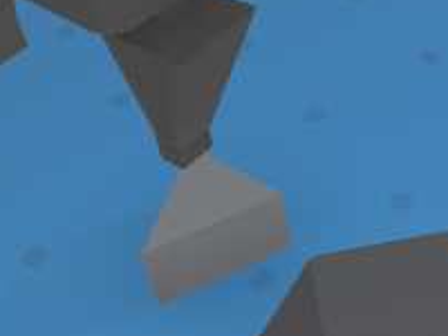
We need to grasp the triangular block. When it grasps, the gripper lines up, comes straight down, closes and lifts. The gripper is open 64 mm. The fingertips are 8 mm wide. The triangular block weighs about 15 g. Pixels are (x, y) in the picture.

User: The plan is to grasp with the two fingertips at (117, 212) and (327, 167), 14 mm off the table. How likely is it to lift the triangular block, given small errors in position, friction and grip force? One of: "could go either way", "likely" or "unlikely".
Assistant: could go either way
